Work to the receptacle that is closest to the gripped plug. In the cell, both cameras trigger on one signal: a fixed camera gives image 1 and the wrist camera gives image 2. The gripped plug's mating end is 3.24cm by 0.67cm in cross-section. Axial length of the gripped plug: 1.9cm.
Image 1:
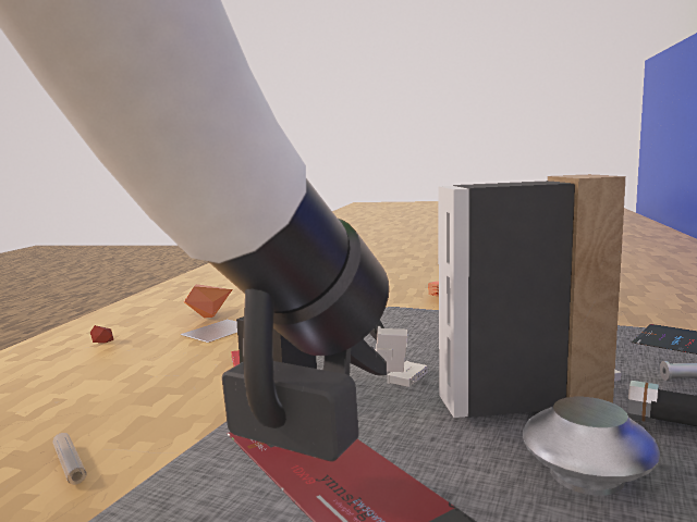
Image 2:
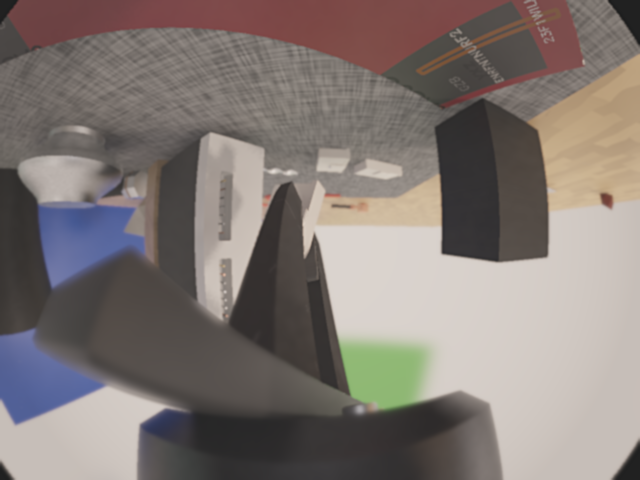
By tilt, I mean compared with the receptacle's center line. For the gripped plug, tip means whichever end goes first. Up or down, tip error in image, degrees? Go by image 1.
Down 7°
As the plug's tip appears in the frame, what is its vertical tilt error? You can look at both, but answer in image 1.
Tip tilted down
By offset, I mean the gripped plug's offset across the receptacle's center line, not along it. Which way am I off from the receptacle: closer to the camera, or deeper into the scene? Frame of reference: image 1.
Closer to the camera.
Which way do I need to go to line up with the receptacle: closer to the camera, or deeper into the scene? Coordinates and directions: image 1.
Deeper into the scene.
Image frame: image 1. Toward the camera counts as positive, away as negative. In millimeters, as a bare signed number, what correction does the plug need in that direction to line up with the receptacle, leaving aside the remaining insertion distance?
-2.9
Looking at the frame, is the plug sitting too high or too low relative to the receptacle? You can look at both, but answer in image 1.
Too high
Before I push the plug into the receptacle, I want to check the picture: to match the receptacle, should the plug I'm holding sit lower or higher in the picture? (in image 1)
lower
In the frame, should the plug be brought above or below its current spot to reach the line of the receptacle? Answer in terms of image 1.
Below
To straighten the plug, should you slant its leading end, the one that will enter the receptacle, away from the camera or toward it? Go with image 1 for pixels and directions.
away
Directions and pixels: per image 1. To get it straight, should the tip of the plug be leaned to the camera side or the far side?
Lean it 6° to the far side.
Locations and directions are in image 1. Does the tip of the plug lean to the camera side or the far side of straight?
It leans to the camera side, by 6°.
